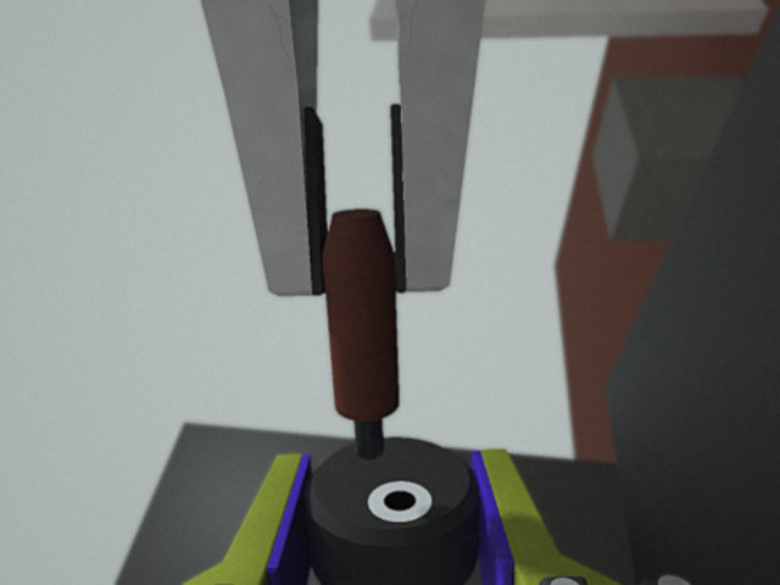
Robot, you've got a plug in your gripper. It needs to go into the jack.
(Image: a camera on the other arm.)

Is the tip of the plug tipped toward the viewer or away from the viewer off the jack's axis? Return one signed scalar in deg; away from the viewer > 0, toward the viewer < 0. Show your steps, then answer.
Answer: Tip at (370, 453)
30 mm back along its center line: (361, 306)
If it were straight, that would be at (362, 301)
The difference has a component of 4.4 px toward the viewer
At about 1.48 px/mm, that's 4.4 / 1.48 = 3.0 mm
Its back end leans asin(3.0 / 30) = 6° that way, so its tip points away from the viewer
So: 6

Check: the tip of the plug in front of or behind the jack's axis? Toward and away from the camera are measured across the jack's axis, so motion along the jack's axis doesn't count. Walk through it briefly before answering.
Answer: Tip at (370, 453), jack at (399, 500)
Gap along the axis ≈ 9.0 mm
Pushed straight in, it lands at (372, 494)
Its miss has a component of 7.5 px away from the viewer
Scale that way ≈ 3.25 px/mm
Offset = 7.5 / 3.25 = 2.3 mm
So: behind
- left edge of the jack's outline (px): (383, 501)
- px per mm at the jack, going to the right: 5.2
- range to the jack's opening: 10.5 cm
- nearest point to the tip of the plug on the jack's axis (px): (398, 458)
